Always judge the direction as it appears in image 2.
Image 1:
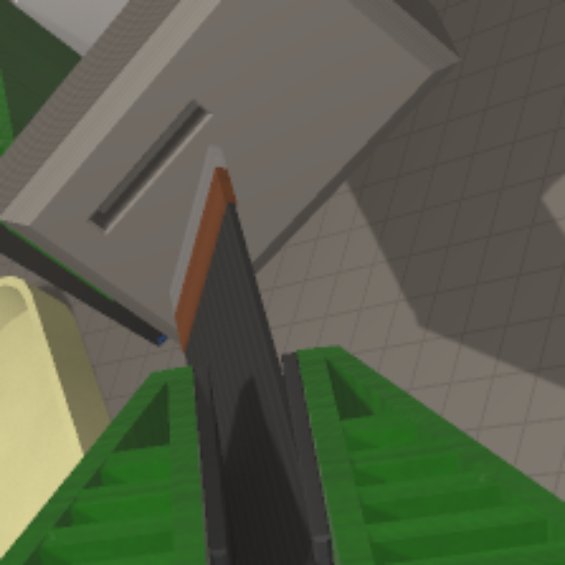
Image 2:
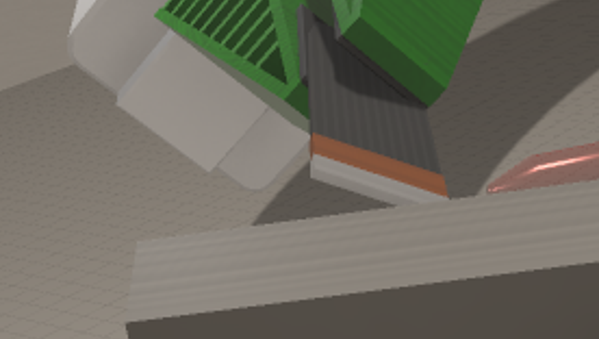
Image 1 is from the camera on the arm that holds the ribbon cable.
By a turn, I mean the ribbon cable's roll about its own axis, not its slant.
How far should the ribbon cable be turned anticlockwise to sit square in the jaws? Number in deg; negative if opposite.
-21
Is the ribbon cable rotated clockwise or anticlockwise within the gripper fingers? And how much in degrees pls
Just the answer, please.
21 degrees anticlockwise
